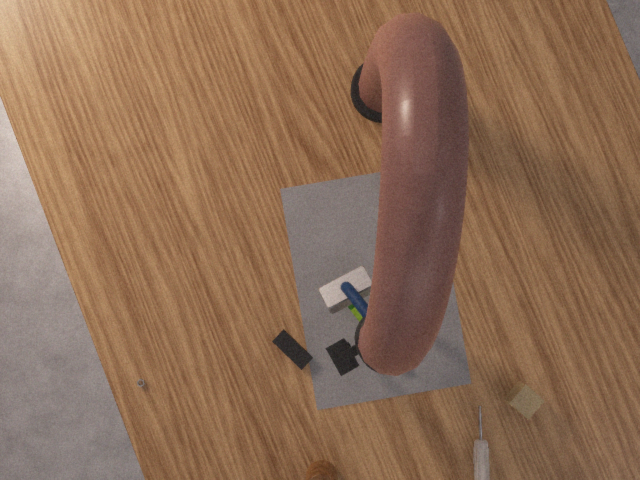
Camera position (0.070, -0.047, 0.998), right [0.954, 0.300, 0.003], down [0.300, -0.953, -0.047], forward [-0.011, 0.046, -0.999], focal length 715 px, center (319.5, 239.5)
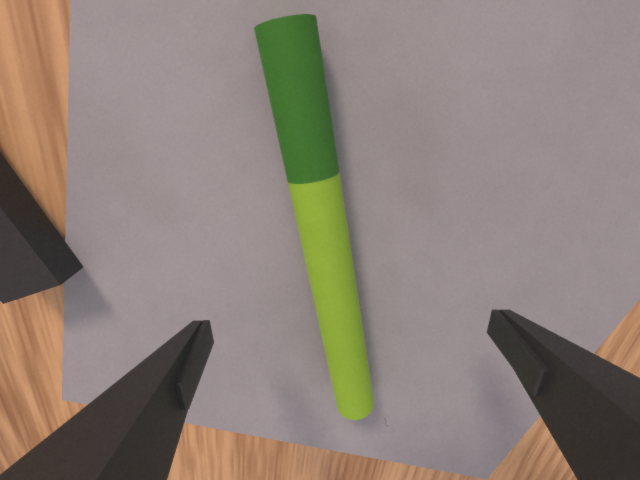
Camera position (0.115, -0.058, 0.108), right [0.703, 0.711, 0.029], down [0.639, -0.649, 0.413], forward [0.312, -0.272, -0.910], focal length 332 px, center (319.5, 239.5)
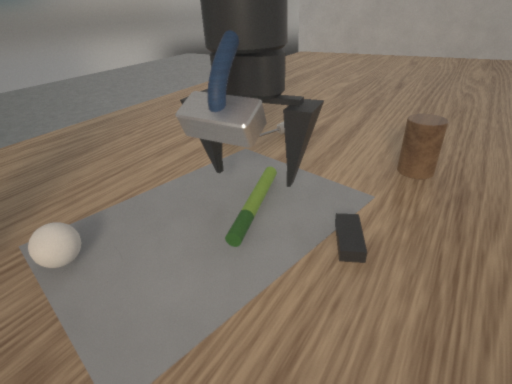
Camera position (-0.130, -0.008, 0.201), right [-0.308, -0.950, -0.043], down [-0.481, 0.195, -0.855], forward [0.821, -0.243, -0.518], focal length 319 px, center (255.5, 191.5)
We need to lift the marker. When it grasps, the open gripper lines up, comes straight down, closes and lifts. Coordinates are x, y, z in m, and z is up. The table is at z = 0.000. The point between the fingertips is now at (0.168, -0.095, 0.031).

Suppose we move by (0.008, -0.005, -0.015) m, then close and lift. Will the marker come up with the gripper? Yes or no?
No
